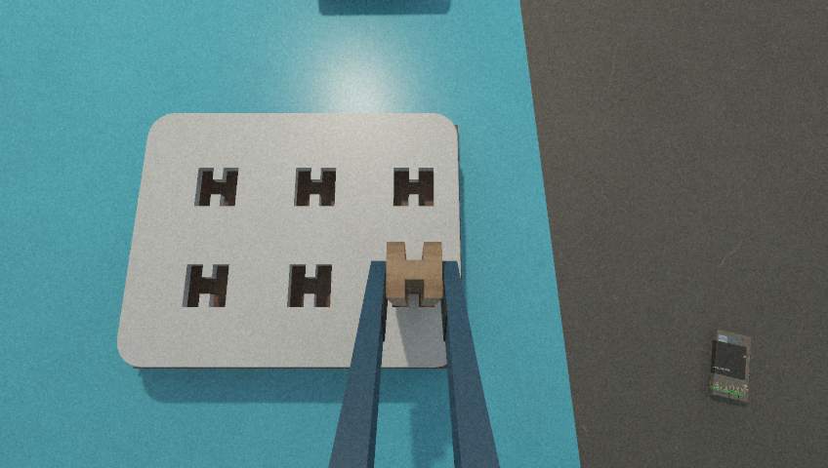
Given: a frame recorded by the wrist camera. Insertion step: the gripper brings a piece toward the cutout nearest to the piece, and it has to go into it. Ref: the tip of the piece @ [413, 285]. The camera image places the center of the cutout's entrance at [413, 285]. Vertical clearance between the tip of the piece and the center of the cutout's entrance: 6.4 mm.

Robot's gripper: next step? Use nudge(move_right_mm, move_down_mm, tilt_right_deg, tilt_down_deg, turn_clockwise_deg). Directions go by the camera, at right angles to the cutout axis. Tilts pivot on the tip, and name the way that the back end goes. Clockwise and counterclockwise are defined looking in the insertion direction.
nudge(-0.2, -0.4, 0, 0, 0)
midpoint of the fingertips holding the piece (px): [414, 270]
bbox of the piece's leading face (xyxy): [393, 265, 434, 305]
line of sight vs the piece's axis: 5.4°
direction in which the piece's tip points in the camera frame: [0.00, 0.22, 0.98]
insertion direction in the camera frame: [0.00, 0.22, 0.98]
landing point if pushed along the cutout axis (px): [413, 286]
